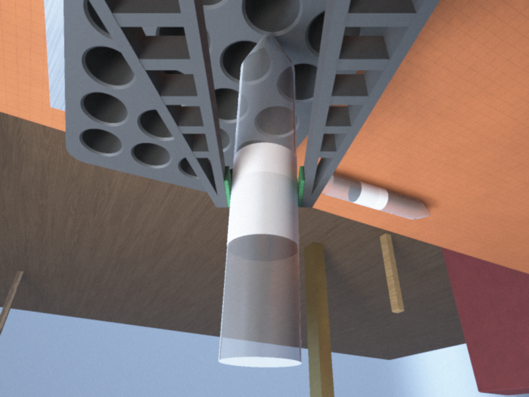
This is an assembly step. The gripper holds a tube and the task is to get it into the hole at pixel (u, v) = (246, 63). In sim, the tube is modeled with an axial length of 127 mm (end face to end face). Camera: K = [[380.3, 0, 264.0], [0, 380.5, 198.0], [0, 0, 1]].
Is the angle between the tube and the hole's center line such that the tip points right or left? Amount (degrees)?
0°
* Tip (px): [268, 39]
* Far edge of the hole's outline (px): [246, 83]
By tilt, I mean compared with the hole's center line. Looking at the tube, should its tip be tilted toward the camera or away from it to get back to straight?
away
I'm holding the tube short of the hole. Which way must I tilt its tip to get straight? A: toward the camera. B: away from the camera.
B
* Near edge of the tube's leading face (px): [268, 34]
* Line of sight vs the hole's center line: 38°
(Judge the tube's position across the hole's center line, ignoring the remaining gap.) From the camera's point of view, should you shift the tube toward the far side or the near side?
The far side
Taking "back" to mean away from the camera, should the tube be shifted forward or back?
back
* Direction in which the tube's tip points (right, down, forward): [0.02, -0.87, 0.49]
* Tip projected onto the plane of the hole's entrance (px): [268, 36]
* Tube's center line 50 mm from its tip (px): [266, 131]
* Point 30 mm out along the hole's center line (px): [243, 110]
